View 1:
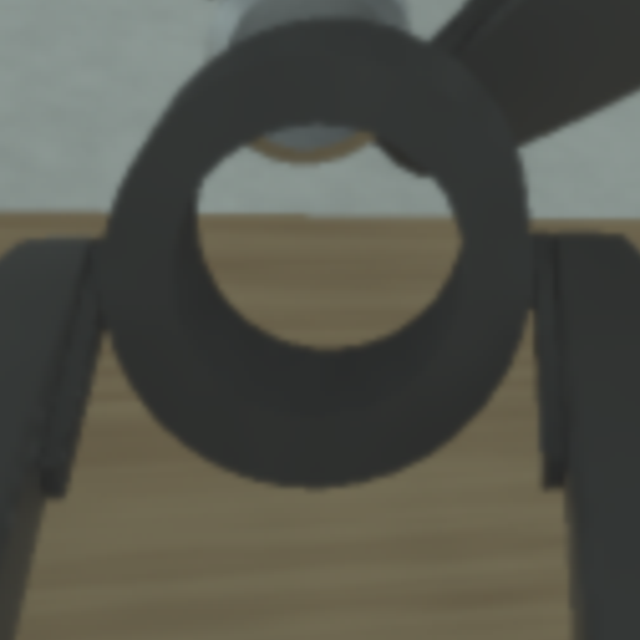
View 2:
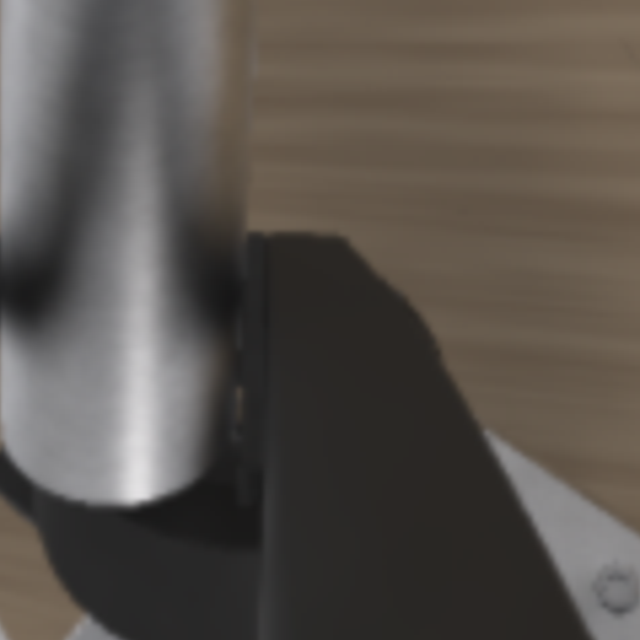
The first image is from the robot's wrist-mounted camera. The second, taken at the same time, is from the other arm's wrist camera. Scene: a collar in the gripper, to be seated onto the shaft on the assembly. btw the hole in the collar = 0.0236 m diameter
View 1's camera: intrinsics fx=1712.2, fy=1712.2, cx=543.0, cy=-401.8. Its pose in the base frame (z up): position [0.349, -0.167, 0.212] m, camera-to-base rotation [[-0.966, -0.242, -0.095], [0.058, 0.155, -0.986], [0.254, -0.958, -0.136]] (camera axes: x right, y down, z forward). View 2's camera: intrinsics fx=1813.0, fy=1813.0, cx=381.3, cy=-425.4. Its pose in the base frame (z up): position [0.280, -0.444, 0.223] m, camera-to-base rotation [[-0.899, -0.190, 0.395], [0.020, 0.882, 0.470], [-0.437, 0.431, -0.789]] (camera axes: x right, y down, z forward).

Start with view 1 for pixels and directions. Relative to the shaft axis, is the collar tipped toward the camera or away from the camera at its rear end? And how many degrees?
1 degree away
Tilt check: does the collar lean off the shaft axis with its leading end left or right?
right
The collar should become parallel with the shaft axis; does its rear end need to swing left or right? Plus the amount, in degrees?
4 degrees right
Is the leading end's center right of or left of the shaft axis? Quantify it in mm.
3 mm right
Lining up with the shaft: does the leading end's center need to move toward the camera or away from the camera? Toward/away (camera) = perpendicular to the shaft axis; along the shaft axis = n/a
toward
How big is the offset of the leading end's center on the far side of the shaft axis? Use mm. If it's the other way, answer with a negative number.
13
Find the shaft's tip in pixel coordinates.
(308, 65)
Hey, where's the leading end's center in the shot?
(331, 214)
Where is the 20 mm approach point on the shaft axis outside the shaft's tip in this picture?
(301, 125)
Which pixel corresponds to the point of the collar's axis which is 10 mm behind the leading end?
(321, 255)
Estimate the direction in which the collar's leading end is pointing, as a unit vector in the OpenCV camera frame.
[-0.04, 0.01, 1.00]
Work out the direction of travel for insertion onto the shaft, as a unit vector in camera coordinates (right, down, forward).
[-0.11, 0.03, 0.99]
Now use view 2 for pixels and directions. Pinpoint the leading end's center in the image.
(247, 372)
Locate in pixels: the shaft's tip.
(119, 430)
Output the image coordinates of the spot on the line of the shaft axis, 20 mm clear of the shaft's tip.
(115, 619)
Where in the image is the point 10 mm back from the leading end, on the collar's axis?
(238, 460)
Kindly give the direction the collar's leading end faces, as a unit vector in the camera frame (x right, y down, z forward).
[0.10, -0.93, -0.36]
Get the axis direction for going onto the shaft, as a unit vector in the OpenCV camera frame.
[0.06, -0.95, -0.31]
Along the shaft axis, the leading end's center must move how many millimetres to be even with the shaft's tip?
1 mm
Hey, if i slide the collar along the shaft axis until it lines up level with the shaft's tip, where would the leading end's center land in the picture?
(248, 360)
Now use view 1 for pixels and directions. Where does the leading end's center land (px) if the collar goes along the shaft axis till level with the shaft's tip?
(332, 209)
